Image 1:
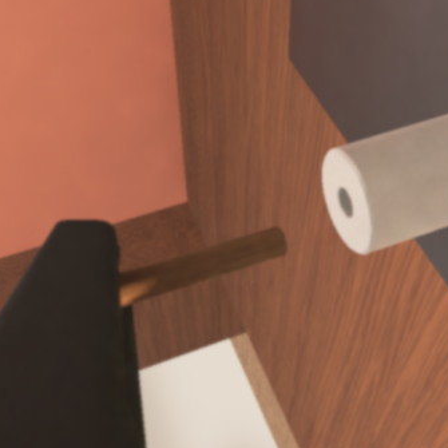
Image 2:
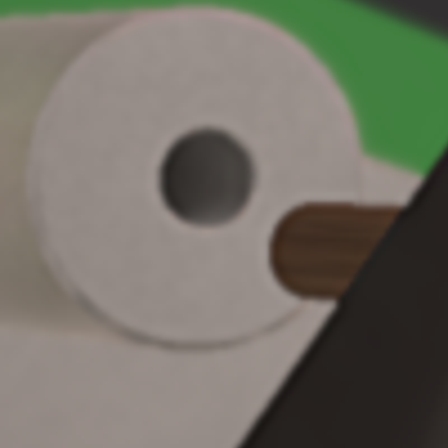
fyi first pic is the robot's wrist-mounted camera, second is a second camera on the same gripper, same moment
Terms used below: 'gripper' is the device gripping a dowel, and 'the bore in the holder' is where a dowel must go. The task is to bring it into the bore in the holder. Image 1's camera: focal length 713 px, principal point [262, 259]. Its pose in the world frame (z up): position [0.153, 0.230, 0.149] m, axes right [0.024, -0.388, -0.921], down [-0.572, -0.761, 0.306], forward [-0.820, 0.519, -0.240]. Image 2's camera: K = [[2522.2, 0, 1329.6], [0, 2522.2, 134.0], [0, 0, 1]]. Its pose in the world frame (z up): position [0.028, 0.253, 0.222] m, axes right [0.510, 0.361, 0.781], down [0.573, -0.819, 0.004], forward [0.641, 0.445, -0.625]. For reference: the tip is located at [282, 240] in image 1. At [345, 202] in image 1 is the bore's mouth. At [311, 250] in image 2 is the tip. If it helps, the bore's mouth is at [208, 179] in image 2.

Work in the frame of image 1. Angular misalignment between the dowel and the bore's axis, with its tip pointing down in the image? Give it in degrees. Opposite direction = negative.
0.9
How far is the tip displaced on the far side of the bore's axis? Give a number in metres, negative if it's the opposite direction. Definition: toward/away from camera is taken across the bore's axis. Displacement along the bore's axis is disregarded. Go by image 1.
-0.0021
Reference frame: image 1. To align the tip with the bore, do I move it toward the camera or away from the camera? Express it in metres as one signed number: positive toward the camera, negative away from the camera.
-0.0021
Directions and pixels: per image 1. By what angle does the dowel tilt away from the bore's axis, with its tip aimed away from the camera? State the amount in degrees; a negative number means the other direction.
0.7
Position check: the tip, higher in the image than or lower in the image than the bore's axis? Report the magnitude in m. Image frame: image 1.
Lower, 0.0022 m
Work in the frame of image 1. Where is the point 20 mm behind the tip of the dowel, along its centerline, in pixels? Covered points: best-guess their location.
[137, 285]
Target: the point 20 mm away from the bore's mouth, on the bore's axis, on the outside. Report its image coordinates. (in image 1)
[211, 245]
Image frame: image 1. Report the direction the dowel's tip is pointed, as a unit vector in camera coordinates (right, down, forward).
[0.92, -0.29, 0.25]
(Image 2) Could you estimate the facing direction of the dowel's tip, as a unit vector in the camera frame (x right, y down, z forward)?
[-0.79, -0.01, 0.61]
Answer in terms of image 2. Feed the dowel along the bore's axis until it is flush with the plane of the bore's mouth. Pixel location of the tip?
[179, 242]
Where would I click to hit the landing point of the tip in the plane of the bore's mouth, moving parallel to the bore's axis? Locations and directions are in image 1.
[355, 216]
